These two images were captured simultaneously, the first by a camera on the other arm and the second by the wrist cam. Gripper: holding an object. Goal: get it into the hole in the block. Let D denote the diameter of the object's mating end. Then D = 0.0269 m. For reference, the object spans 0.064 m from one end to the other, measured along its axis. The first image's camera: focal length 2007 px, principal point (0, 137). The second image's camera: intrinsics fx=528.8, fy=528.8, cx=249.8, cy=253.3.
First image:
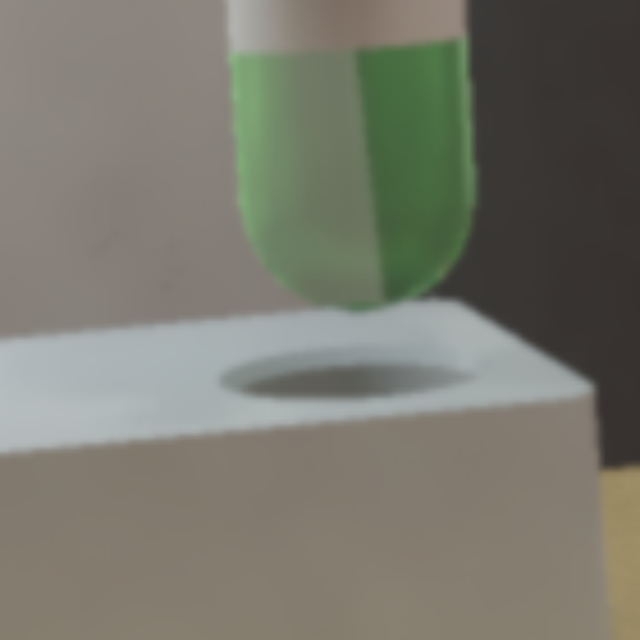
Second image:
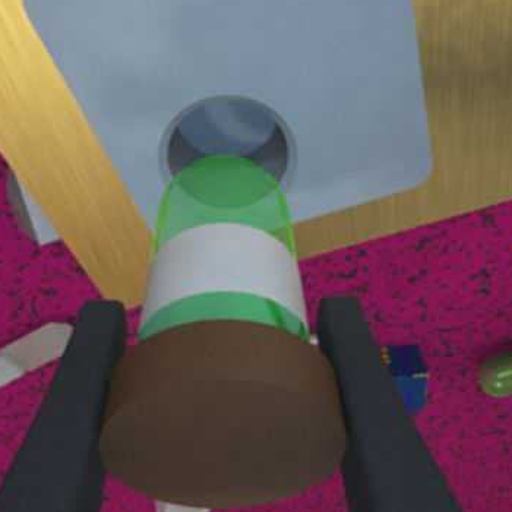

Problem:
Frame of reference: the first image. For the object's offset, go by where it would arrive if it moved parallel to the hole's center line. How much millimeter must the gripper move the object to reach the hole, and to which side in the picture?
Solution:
1.5 mm to the left
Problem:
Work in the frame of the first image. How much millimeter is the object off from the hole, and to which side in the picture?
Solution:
1.5 mm to the right
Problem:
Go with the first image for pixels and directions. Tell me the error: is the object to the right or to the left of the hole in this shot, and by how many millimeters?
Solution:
To the right, 1.5 millimeters
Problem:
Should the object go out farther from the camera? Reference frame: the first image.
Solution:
Yes
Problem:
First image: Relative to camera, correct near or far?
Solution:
Far
